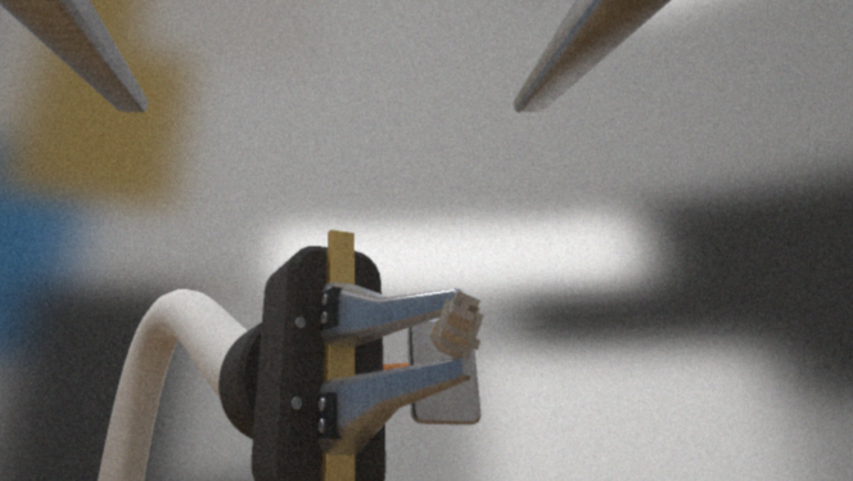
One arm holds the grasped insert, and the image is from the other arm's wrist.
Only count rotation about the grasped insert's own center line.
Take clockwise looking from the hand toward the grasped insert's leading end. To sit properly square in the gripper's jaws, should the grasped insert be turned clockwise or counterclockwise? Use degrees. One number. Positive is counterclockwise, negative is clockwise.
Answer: -25
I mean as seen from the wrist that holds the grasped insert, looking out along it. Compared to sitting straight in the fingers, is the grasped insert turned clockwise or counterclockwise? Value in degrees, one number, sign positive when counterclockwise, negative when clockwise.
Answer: 25
